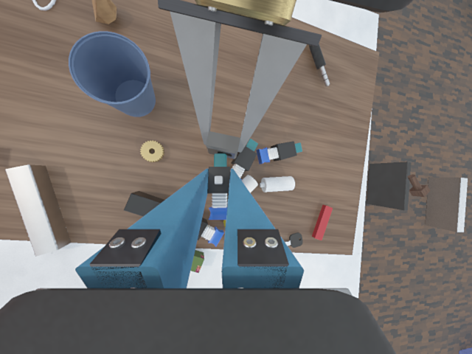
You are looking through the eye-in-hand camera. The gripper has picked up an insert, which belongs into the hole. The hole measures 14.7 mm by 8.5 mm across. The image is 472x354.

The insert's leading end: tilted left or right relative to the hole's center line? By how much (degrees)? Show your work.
Leading end at (220,154)
50 mm back along its center line: (219,205)
If it were straight, that would be at (209,204)
The difference has a component of 10.3 px right
At about 1.06 px/mm, that's 10.3 / 1.06 = 9.7 mm
Its rear end leans asin(9.7 / 50) = 11° that way, so its leading end points left
Answer: left, 11°

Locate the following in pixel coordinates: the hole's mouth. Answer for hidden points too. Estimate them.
(224,153)

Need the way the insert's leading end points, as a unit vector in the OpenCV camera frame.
[0.00, -0.99, 0.11]

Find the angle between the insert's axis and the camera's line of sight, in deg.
76°

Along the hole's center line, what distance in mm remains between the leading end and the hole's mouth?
1.5 mm

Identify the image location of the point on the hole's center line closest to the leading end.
(224,155)

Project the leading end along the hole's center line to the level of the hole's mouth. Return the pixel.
(220,153)
